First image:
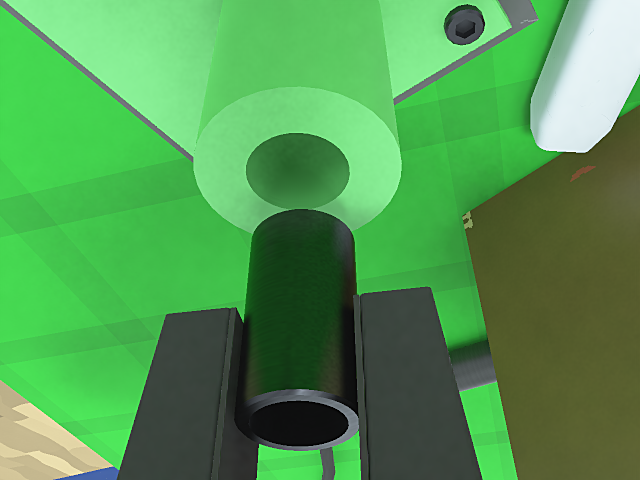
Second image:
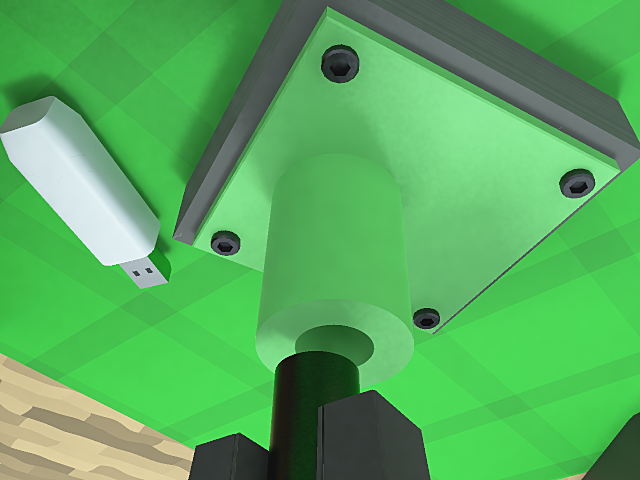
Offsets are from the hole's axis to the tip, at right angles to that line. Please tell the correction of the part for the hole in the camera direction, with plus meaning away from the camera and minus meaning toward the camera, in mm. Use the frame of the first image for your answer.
-4.6 mm
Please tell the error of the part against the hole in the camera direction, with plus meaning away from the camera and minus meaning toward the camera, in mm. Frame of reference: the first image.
+4.6 mm
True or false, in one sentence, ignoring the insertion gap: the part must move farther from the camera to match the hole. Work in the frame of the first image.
False, it must not move farther from the camera.
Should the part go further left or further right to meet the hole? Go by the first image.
left
